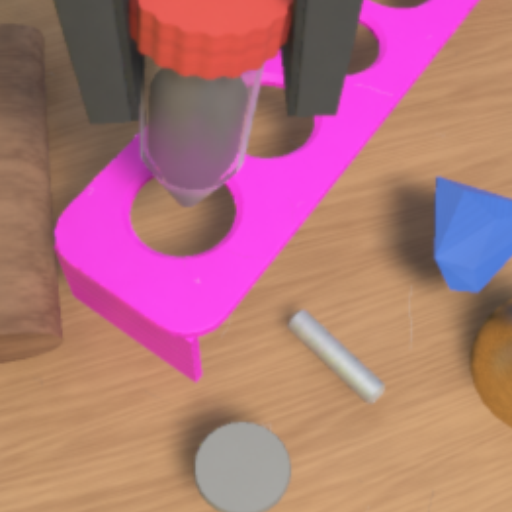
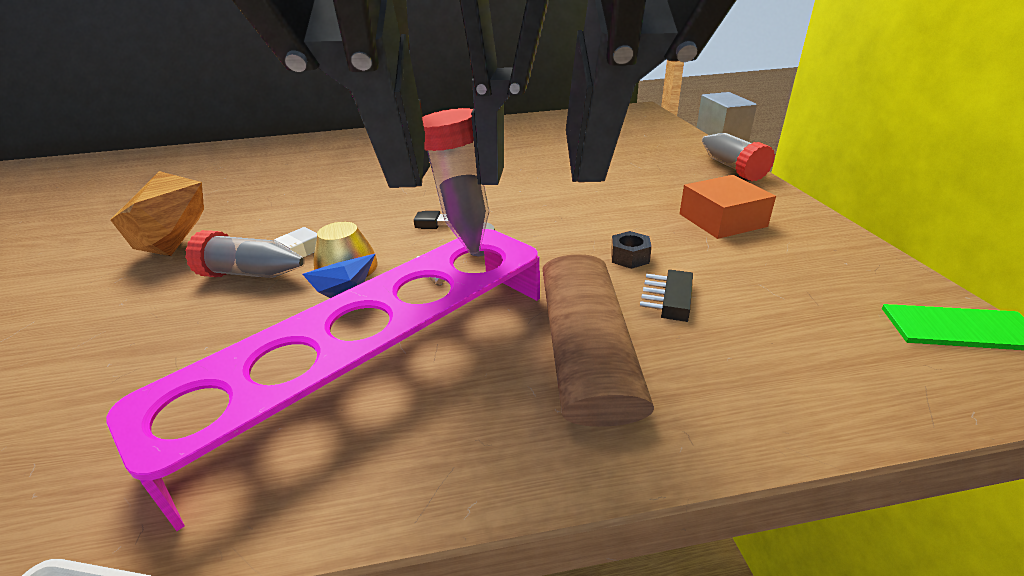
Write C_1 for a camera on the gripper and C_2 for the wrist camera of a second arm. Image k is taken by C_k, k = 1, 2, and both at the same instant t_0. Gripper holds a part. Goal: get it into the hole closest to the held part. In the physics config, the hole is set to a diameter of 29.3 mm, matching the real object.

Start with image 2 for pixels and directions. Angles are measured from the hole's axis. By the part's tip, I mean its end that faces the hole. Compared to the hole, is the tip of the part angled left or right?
Right.
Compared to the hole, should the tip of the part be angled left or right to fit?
Left.
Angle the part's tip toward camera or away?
away
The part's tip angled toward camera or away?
toward
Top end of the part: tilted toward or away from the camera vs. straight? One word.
away
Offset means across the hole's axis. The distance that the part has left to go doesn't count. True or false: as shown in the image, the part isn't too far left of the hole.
False
